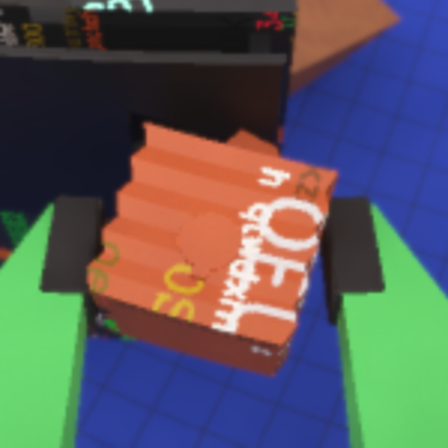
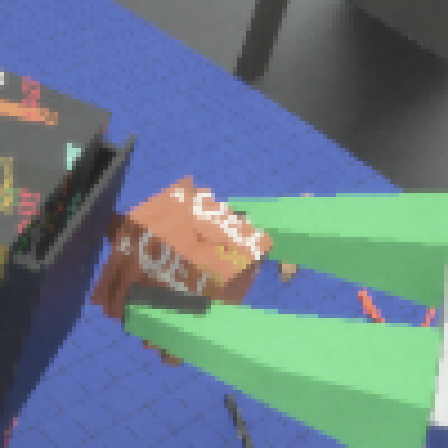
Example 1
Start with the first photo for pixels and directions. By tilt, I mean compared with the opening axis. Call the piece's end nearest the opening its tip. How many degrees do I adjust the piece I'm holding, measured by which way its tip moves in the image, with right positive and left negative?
-16.0°
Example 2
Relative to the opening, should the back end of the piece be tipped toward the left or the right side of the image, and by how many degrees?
Toward the right side, 16.0 degrees
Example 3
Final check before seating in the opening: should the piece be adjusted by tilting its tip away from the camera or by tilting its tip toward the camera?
It should be adjusted by tilting its tip 5.0° away from the camera.
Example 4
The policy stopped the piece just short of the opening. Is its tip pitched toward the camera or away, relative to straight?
Its tip is pitched toward the camera.
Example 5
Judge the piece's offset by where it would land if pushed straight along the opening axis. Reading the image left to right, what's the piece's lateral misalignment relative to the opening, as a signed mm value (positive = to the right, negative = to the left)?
+16 mm
